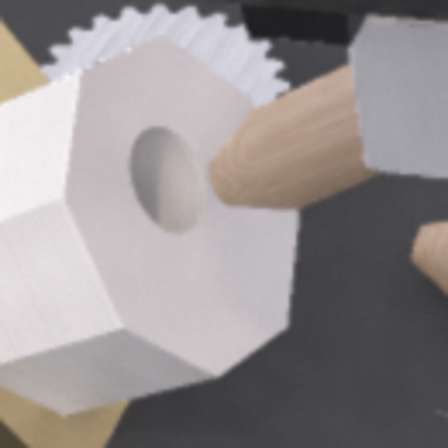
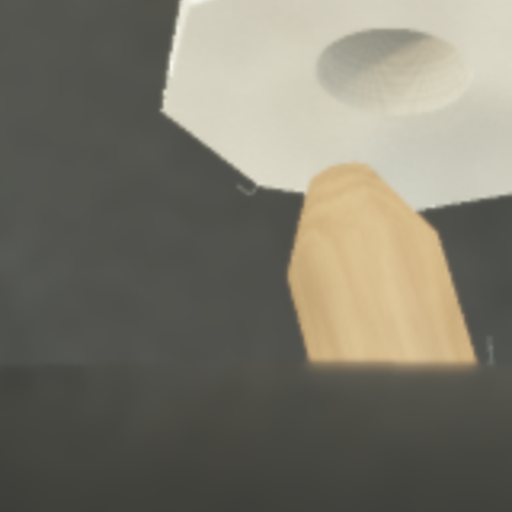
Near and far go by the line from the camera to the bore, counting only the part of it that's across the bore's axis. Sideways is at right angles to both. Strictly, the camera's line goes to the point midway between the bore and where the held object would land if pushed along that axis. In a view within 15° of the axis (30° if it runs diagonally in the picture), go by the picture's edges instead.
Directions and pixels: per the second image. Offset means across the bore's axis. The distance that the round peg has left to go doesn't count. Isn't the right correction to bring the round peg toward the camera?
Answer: Yes
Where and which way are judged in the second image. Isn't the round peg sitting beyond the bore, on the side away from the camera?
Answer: Yes
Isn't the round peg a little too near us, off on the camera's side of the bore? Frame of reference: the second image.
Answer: No
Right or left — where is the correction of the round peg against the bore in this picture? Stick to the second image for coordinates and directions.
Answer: Right
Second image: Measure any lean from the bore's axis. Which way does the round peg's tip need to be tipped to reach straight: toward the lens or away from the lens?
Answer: Away from the lens, by 3°.
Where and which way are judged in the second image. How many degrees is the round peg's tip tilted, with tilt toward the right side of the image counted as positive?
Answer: -18°
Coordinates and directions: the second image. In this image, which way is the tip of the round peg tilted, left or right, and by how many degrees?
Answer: Left, 18 degrees
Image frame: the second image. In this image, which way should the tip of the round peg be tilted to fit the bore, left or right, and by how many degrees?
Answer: Right, 18 degrees
